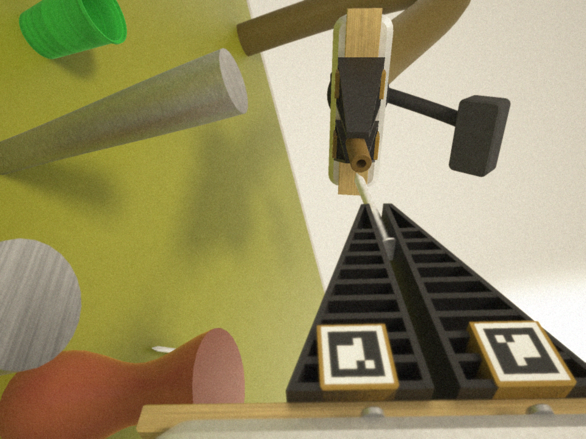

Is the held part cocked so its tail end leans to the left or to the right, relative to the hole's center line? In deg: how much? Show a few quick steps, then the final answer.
Tip at (356, 173)
50 mm back along its center line: (382, 235)
If it were straight, that would be at (373, 240)
The difference has a component of 10.4 px to the right
At about 2.66 px/mm, that's 10.4 / 2.66 = 3.9 mm
Its tail end leans asin(3.9 / 50) = 4° that way, so its tip points to the left
Answer: right, 4 degrees
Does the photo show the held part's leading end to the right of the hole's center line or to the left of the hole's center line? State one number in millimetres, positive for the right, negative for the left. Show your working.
Tip at (356, 173), hole at (361, 163)
Gap along the axis ≈ 10.8 mm
Pushed straight in, it lands at (353, 162)
Its miss has a component of 7.1 px to the left
Scale that way ≈ 1.99 px/mm
Offset = 7.1 / 1.99 = 3.6 mm
Answer: -3.6
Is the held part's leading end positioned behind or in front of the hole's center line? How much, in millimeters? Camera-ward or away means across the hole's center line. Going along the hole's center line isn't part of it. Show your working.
Tip at (356, 173), hole at (361, 163)
Gap along the axis ≈ 10.8 mm
Pushed straight in, it lands at (353, 162)
Its miss has a component of 3.0 px toward the viewer
Scale that way ≈ 1.69 px/mm
Offset = 3.0 / 1.69 = 1.8 mm
Answer: in front, 1.8 mm
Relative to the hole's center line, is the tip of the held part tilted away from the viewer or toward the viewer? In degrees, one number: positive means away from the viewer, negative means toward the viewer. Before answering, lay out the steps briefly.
If it were straight, the held part would be seen about 32° from end-on
It's seen about 31° from end-on
Its tail end leans 32 - 31 = 1° toward the viewer, so its tip points away from the viewer
Answer: +1
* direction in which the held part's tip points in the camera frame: [-0.07, -0.57, 0.82]
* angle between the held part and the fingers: 5 degrees
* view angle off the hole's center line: 31 degrees
